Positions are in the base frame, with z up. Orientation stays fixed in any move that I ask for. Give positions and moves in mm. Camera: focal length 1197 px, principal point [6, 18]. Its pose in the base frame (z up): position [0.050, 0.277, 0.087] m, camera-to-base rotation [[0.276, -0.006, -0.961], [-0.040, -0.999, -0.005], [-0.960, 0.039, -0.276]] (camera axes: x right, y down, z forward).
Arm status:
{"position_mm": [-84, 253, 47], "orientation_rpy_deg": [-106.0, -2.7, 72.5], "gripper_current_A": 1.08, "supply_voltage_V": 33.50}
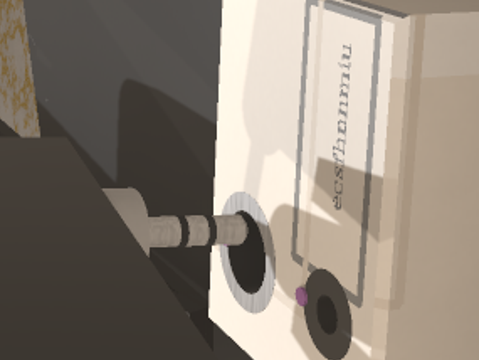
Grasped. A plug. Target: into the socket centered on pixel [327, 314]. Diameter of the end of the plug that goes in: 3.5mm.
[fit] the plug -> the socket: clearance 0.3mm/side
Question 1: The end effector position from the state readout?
[-84, 253, 47]
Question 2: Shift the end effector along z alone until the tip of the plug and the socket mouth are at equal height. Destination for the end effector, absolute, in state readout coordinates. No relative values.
[-84, 253, 47]
